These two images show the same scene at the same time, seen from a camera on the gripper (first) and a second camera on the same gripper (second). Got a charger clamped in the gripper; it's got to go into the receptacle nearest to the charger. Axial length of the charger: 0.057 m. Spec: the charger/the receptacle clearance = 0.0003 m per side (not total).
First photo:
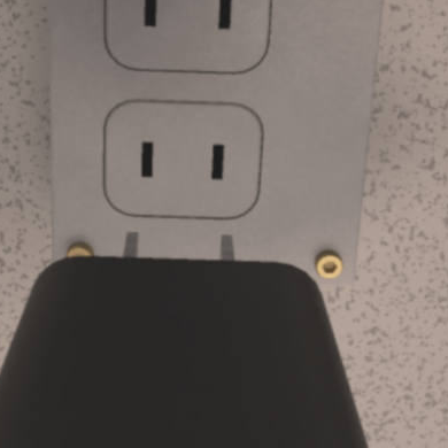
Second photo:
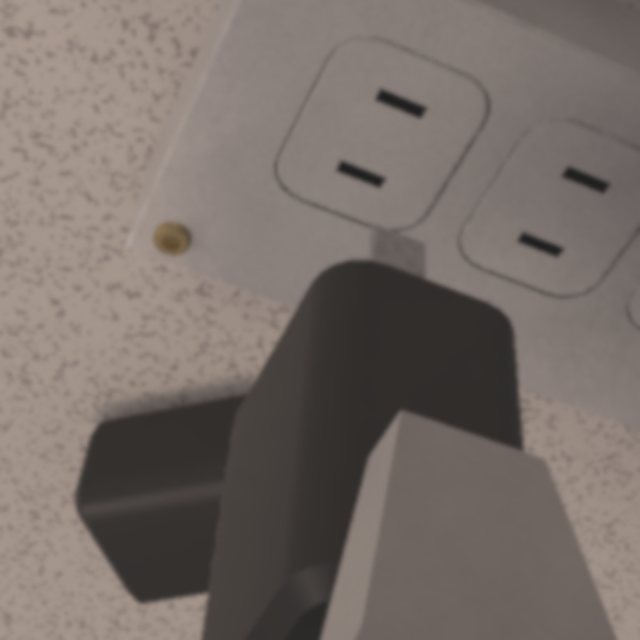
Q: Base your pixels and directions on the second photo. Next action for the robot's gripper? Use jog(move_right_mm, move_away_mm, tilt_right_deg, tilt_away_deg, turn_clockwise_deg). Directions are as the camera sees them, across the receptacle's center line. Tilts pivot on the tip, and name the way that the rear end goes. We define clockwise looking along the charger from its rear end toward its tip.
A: jog(0.0, 0.0, 0, 0, 0)
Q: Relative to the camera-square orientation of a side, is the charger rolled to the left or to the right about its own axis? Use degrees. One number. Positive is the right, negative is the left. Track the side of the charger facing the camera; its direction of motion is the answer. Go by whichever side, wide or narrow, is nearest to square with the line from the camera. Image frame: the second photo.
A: 23
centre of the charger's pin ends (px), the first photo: (179, 252)
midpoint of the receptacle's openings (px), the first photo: (182, 160)
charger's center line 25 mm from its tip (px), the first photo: (173, 401)
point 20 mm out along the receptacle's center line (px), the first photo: (180, 220)
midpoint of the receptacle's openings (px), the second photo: (380, 139)
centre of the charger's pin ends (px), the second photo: (375, 274)
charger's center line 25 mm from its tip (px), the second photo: (368, 432)
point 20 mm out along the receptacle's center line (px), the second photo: (376, 232)
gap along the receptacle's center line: 28.1 mm
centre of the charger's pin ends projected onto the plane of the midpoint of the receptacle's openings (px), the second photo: (380, 139)
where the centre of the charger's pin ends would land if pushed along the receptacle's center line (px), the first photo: (182, 160)
